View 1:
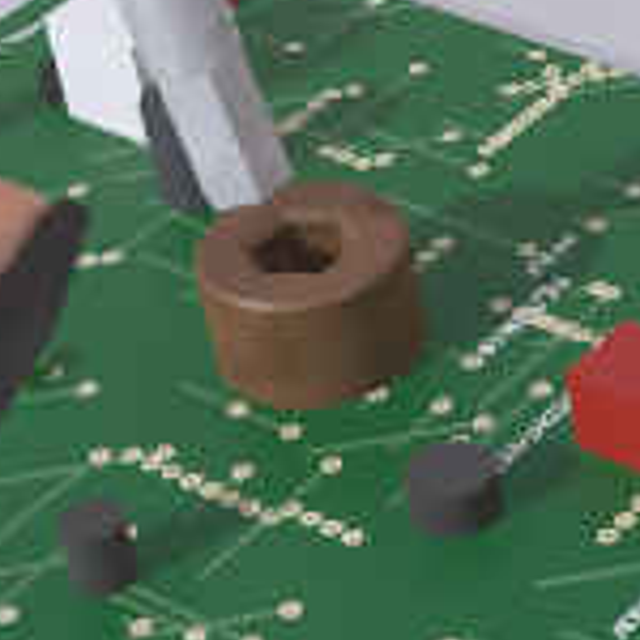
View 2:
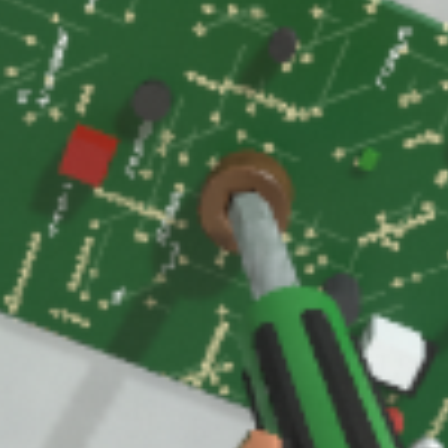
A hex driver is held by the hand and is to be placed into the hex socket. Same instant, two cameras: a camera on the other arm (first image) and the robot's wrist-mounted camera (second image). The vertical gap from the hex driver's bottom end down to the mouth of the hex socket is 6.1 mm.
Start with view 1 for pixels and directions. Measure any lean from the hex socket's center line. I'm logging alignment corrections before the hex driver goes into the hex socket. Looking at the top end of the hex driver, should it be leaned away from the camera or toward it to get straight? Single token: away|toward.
toward

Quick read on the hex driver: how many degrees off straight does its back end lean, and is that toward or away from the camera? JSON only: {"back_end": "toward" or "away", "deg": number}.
{"back_end": "away", "deg": 11}

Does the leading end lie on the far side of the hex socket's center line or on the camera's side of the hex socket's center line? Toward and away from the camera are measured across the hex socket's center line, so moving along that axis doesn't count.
camera's side

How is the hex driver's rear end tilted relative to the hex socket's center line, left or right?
left

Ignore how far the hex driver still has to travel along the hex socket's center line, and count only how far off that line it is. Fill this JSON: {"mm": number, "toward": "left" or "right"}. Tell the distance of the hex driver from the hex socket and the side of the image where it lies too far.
{"mm": 2.4, "toward": "left"}
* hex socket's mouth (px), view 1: (300, 240)
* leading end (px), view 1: (251, 191)
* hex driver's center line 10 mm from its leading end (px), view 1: (195, 57)
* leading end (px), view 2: (248, 208)
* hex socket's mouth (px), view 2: (243, 212)
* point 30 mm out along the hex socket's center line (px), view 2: (224, 290)
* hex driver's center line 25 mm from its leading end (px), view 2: (276, 289)
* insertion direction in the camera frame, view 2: [0.06, -0.47, 0.88]
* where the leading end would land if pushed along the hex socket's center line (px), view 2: (251, 194)
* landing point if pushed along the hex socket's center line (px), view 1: (268, 265)

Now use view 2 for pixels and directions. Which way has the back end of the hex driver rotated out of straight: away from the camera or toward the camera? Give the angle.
Away from the camera, 2°

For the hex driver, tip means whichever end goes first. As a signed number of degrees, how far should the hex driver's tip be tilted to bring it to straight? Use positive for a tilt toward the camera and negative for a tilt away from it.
-2°
